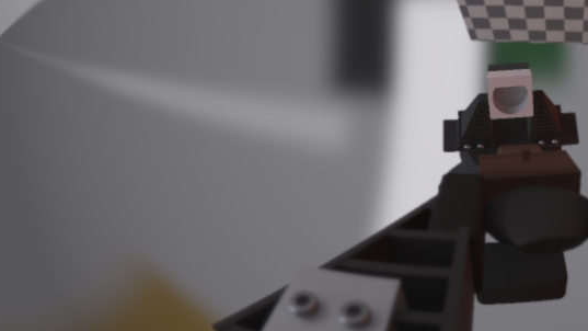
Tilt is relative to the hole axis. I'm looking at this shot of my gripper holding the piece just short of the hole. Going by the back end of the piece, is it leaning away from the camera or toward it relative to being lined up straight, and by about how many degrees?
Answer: Toward the camera, 8°
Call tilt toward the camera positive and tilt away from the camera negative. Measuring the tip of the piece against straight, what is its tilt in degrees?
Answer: -8°
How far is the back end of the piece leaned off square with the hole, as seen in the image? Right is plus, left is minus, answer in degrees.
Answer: 5°
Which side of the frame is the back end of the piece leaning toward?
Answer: Right
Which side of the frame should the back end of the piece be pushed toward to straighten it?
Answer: Left
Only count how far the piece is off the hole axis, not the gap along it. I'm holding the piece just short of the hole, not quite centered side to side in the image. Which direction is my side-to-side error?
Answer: Rightward.
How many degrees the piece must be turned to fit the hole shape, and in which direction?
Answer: 3° counterclockwise
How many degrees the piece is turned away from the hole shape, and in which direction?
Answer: 3° clockwise
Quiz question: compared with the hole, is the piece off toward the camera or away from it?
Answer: Away from it
